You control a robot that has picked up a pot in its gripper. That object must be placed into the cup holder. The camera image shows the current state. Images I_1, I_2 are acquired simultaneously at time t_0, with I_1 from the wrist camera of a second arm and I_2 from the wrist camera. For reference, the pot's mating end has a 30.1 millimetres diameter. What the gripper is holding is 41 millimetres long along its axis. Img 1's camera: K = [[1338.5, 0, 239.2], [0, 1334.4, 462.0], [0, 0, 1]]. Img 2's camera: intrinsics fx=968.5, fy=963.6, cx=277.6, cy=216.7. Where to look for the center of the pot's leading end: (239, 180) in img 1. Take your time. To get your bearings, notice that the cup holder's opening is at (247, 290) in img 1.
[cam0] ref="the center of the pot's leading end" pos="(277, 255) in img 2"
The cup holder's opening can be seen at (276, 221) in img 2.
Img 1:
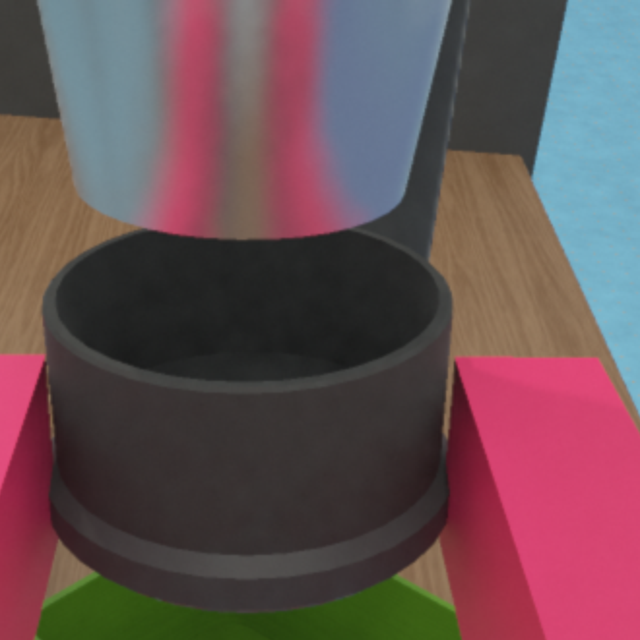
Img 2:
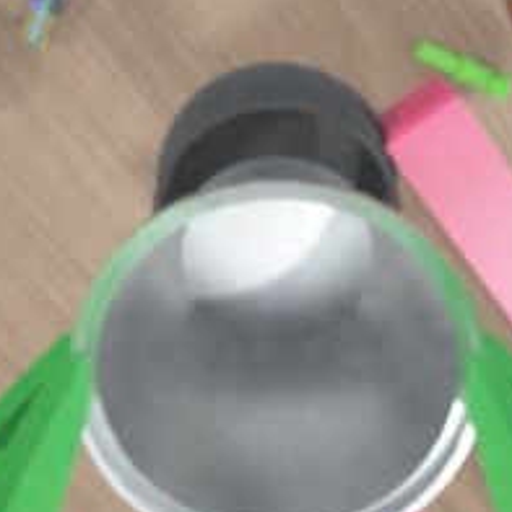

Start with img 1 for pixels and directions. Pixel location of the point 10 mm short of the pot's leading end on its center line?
(242, 70)
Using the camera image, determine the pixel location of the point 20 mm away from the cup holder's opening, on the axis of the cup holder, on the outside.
(245, 84)
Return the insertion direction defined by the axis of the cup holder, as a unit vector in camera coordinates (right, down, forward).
[0.01, 0.85, 0.53]
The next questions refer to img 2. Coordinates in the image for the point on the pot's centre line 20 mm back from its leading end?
(277, 307)
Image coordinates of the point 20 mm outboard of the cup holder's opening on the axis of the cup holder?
(276, 271)
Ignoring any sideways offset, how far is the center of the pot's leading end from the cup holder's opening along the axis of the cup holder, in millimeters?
11 mm
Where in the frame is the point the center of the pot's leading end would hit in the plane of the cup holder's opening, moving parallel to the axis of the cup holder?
(277, 228)
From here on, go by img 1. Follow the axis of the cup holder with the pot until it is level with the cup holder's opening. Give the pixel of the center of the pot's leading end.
(240, 294)
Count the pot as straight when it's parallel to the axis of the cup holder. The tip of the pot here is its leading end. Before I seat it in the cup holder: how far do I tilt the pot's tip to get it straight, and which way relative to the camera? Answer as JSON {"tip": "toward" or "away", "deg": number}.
{"tip": "away", "deg": 2.1}
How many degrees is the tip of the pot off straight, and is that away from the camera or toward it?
2.1°, toward the camera
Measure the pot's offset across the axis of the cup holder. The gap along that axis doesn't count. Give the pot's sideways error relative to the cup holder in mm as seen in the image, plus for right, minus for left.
-1 mm
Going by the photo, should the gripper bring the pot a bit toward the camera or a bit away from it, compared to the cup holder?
A bit away from the camera, 1 mm.
